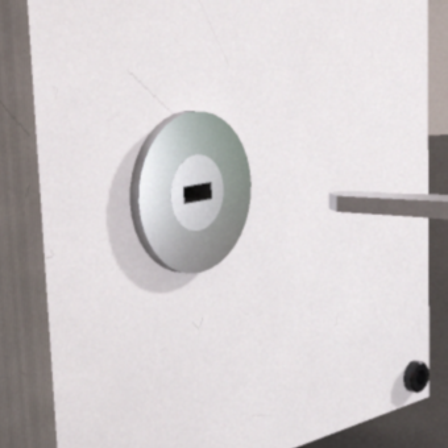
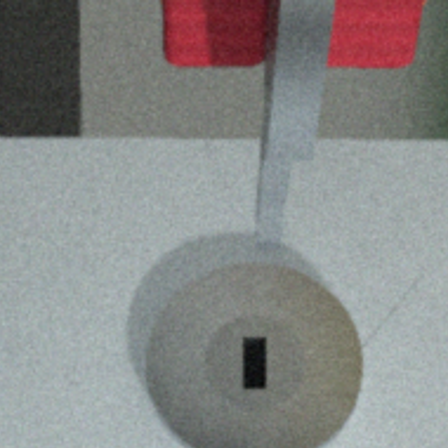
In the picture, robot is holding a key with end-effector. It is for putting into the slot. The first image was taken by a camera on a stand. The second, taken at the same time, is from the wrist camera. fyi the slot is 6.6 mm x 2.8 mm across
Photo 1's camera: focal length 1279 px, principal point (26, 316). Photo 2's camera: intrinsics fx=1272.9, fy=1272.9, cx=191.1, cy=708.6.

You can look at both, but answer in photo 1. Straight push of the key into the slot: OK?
Yes. It's lined up and straight, so push it straight in.
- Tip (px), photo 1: (332, 200)
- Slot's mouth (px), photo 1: (197, 192)
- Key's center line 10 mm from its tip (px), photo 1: (391, 203)
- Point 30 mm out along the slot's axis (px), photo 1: (352, 201)
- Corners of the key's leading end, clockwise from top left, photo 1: (328, 192), (336, 191), (336, 207), (328, 209)
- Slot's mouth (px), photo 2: (254, 362)
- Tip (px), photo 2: (266, 242)
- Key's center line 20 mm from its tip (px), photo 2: (279, 113)
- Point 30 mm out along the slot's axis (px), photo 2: (267, 224)
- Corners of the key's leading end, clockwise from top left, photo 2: (255, 233), (278, 234), (278, 251), (255, 251)
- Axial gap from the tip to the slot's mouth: 27 mm
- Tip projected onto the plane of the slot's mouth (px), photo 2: (255, 362)
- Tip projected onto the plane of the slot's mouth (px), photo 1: (197, 192)
